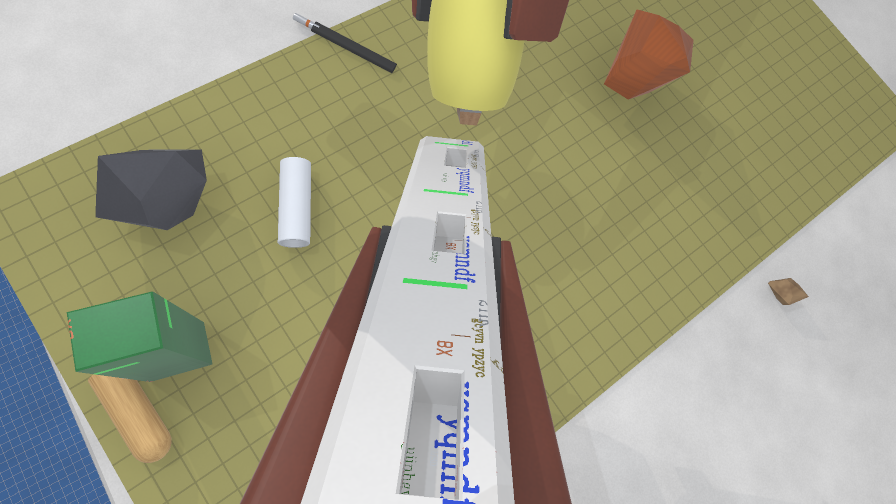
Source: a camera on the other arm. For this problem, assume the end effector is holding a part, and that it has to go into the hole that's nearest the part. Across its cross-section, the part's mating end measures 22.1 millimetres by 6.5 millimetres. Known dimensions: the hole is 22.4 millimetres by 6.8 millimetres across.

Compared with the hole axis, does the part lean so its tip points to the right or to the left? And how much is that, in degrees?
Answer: 0°
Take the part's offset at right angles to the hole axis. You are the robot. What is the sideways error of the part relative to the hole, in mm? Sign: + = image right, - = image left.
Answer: +2 mm
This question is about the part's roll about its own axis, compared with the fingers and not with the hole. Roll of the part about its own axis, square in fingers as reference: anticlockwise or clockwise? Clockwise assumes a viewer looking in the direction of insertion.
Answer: Clockwise
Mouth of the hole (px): (456, 156)
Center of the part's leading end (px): (466, 118)
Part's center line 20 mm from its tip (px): (473, 54)
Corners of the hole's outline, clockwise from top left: (447, 147), (466, 149), (466, 167), (445, 165)
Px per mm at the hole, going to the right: 2.9
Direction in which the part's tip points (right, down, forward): [-0.10, 0.90, 0.43]
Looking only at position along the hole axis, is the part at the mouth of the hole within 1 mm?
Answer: No
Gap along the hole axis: 13 mm
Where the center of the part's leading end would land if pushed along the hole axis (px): (462, 157)
